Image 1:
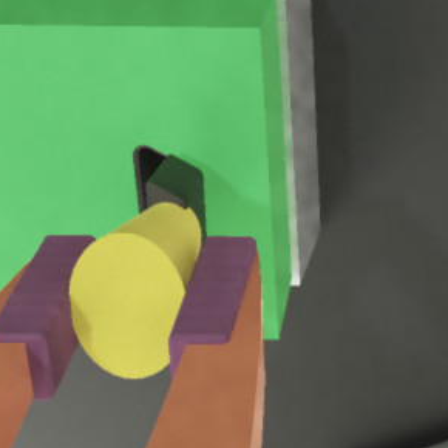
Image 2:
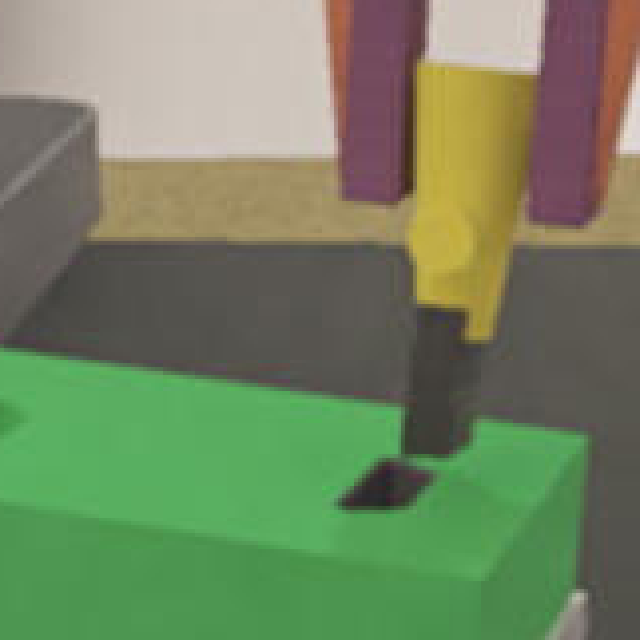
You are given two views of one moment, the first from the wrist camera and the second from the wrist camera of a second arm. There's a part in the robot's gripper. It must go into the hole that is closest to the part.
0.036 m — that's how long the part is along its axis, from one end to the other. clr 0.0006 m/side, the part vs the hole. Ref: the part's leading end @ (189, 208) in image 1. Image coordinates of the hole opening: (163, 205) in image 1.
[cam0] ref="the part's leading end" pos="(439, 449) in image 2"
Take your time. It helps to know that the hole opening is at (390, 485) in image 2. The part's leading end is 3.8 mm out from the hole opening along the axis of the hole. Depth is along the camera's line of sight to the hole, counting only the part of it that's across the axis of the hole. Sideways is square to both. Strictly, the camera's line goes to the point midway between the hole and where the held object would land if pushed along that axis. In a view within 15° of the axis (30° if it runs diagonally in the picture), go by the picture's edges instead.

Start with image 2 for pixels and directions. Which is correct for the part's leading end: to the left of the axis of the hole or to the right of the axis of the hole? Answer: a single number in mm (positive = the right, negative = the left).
4.3
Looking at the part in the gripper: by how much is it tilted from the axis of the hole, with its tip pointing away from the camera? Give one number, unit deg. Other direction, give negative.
-9
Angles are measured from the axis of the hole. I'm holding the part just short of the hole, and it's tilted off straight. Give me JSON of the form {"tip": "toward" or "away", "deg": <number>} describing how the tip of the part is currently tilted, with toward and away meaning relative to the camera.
{"tip": "toward", "deg": 9}
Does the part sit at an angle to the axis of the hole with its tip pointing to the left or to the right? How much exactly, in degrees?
left, 3°
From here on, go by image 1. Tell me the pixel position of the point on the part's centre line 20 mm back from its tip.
(158, 258)
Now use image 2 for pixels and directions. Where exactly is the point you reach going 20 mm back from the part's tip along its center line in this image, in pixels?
(464, 238)
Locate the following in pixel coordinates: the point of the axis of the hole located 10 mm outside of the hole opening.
(397, 384)
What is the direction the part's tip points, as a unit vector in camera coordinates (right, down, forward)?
[-0.11, 0.98, 0.17]
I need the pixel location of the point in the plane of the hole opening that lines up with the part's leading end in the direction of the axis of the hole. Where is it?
(436, 487)
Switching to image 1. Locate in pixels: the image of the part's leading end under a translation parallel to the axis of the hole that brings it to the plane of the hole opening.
(194, 196)
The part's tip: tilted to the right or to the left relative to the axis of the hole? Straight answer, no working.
right
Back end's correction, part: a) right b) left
a
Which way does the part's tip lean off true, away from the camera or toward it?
Away
